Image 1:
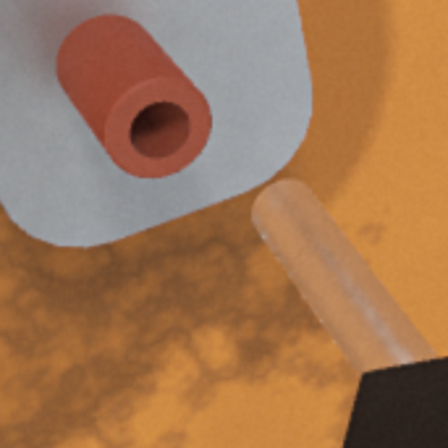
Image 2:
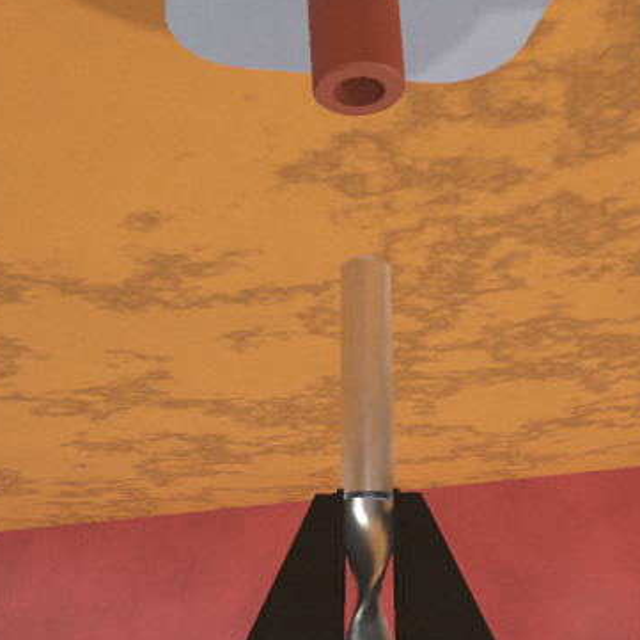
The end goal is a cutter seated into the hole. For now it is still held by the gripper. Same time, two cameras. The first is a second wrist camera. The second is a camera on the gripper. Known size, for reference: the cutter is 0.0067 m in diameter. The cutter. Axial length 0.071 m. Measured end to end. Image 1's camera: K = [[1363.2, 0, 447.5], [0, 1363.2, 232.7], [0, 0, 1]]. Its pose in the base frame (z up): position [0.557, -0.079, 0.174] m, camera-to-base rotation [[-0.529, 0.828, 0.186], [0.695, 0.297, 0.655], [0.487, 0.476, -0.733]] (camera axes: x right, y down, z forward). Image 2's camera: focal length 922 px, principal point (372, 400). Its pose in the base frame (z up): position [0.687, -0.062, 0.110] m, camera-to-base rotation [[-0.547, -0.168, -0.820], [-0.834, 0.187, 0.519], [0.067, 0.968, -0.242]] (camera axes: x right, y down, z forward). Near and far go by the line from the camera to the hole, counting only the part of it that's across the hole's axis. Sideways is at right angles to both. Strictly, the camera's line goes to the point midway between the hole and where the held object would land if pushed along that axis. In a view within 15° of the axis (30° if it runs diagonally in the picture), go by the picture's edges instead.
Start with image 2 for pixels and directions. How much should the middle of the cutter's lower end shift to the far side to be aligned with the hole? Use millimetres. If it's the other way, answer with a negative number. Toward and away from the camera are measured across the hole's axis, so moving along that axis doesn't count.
-5

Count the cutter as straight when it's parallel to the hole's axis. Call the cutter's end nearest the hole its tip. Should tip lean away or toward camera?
toward

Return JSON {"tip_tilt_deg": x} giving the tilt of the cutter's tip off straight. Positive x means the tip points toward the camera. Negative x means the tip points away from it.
{"tip_tilt_deg": -3}

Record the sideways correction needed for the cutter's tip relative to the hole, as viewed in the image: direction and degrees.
Left, 3°

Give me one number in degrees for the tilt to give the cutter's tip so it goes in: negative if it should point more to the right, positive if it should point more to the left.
+3°
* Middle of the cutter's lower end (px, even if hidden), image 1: (280, 204)
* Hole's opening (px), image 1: (160, 130)
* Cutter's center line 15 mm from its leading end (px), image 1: (340, 287)
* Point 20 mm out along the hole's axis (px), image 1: (225, 213)
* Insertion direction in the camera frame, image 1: [-0.49, -0.48, 0.73]
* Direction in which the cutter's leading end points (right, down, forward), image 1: [-0.47, -0.54, 0.70]
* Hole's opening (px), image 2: (359, 92)
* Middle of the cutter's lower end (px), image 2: (365, 264)
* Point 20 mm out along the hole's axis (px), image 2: (369, 230)
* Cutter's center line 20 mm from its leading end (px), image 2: (367, 409)
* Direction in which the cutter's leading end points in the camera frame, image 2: [-0.01, -0.96, 0.28]
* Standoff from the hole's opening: 23 mm
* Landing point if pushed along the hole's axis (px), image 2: (354, 112)
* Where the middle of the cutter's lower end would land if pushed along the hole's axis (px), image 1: (200, 112)
